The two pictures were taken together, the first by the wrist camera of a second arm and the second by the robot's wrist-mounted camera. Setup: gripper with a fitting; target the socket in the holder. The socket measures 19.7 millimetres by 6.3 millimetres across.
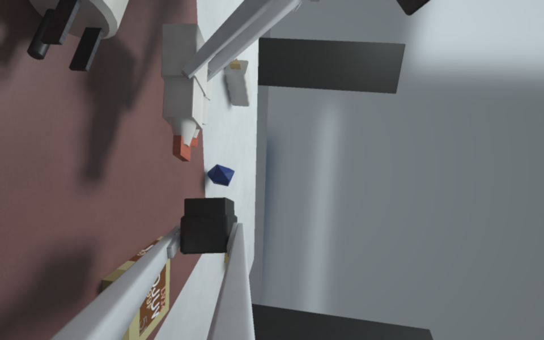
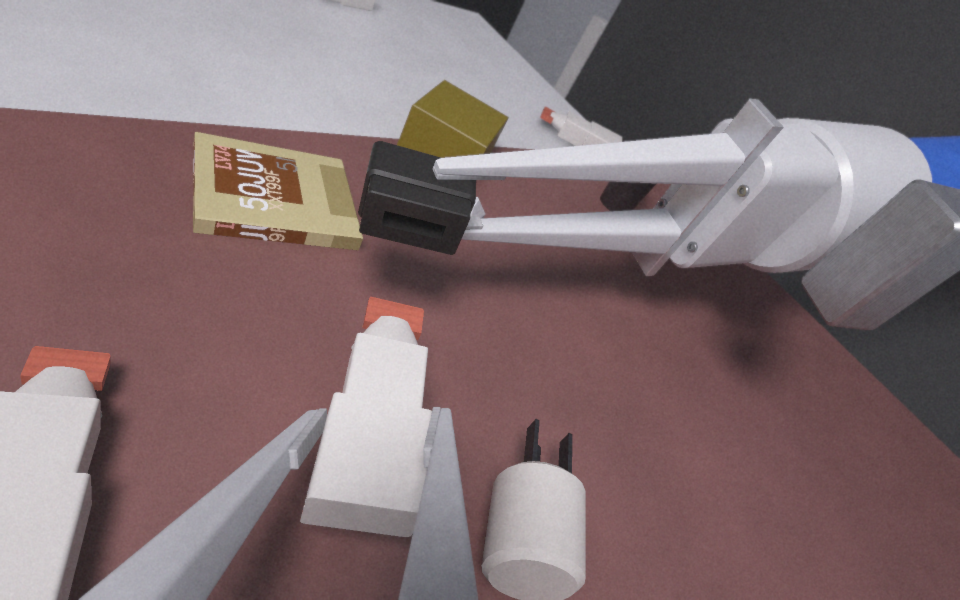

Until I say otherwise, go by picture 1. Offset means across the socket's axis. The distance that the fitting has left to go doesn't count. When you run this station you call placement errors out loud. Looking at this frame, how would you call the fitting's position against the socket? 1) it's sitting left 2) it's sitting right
1

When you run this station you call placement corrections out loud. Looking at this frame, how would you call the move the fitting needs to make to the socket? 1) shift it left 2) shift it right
2

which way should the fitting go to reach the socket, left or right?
right

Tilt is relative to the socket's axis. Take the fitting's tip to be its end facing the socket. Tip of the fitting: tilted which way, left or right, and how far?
2° to the left

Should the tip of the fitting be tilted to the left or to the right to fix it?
The tip should be tilted to the right.

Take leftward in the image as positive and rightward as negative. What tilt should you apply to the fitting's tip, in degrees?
-2°

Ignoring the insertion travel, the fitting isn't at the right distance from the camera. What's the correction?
Bring it closer to the camera.

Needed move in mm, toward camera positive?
4 mm
